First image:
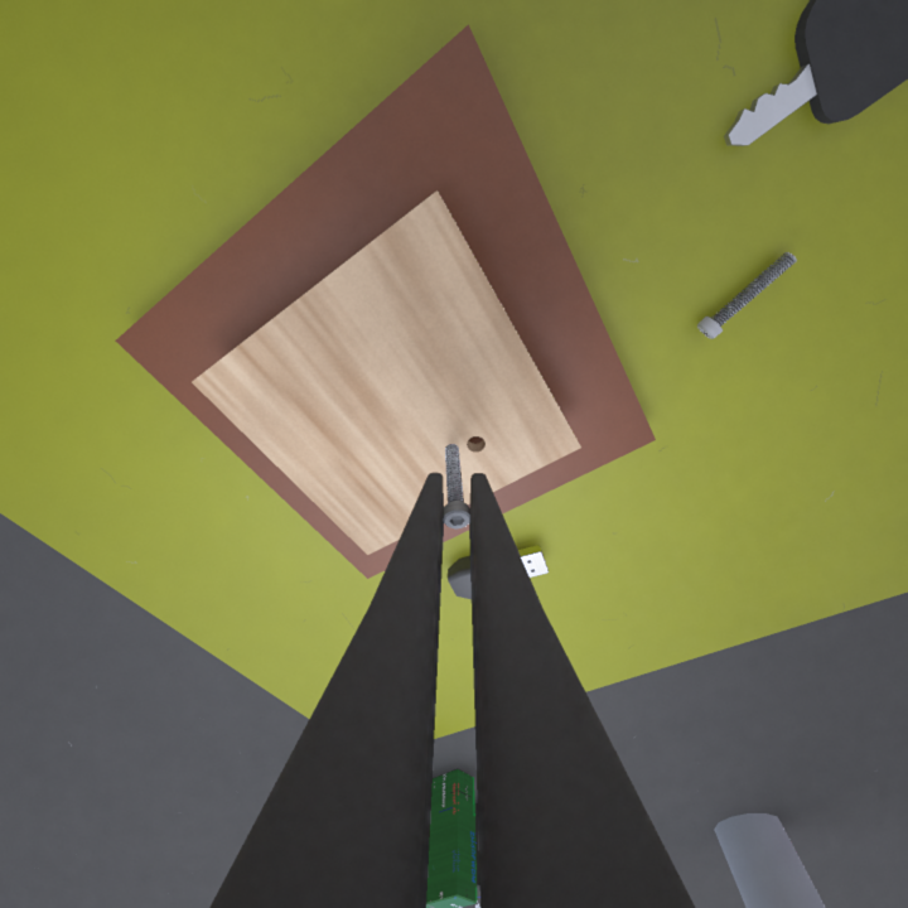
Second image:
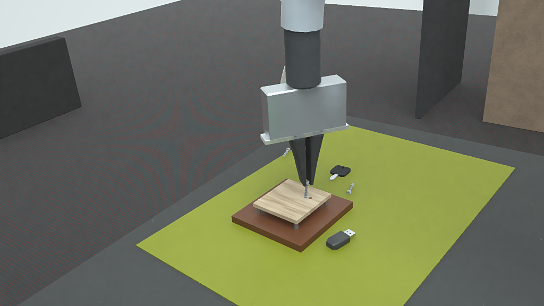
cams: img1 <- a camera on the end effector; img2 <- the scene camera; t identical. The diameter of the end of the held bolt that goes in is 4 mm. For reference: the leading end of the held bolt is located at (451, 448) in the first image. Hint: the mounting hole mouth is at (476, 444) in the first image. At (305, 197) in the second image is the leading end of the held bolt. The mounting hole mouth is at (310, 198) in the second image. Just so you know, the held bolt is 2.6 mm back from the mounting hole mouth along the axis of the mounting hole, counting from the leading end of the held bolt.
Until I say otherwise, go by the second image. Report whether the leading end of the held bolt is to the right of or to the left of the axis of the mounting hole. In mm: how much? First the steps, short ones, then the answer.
Tip at (305, 197), mounting hole at (310, 198)
Gap along the axis ≈ 2.6 mm
Pushed straight in, it lands at (305, 199)
Its miss has a component of 4.8 px to the left
Scale that way ≈ 0.76 px/mm
Offset = 4.8 / 0.76 = 6.3 mm
Answer: Left, 6.3 mm
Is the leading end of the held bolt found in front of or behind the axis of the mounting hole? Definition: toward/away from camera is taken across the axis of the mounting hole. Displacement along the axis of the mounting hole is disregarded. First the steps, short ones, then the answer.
The second image: tip at (305, 197), mounting hole at (310, 198)
The first image: tip at (451, 448), mounting hole at (476, 444)
Let g be the gap along the axis, d the offset away from the second image's camera, and s the offset to the right in the second image
s ≈ -6.3 mm
In the second image it looks 1.0 mm out along the axis: 0.85 g + 0.53 d = 1.0
In the first image it looks 0.7 mm out along the axis: 0.49 g - 0.79 d + 0.38 s = 0.7
Solving: g = 2.6 mm, d = -2.3 mm
Answer: In front
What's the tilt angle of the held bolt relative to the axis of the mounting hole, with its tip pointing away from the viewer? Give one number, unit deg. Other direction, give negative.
+6
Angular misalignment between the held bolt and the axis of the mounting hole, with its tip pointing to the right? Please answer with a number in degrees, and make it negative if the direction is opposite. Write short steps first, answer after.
Tip at (305, 197)
20 mm back along its center line: (306, 185)
If it were straight, that would be at (305, 184)
The difference has a component of 1.6 px to the right
At about 0.78 px/mm, that's 1.6 / 0.78 = 2.1 mm
Its back end leans asin(2.1 / 20) = 6° that way, so its tip points to the left
Answer: -6
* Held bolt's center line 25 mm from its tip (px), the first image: (456, 516)
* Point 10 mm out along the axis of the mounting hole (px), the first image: (477, 463)
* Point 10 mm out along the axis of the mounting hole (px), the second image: (310, 191)
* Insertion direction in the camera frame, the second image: [0.06, 0.89, 0.46]
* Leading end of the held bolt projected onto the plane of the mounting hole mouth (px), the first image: (452, 444)
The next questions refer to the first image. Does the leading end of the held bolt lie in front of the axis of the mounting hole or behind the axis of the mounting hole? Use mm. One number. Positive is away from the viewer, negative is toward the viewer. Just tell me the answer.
-0.2
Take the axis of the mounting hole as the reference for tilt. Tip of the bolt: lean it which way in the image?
Right
